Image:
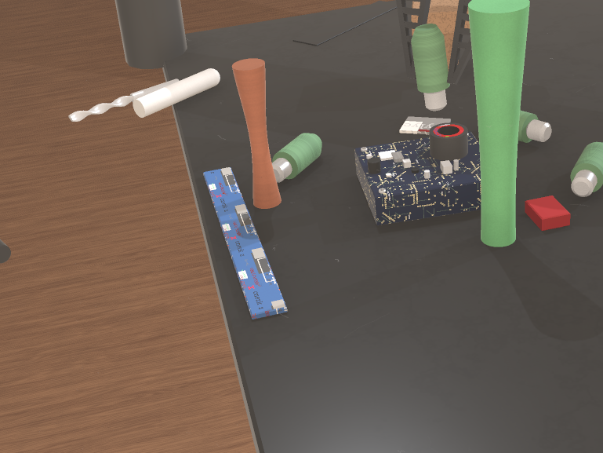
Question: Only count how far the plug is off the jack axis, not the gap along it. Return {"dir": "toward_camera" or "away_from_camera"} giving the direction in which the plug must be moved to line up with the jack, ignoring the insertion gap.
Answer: {"dir": "toward_camera"}

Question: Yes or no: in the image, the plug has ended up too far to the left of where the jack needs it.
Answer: Yes

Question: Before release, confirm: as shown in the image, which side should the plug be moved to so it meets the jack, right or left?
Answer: Right

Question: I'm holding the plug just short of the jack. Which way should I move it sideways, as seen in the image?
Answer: Right.

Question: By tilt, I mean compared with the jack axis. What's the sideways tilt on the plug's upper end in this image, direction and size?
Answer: Left, 5°

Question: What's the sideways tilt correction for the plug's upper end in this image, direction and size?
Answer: Right, 5°
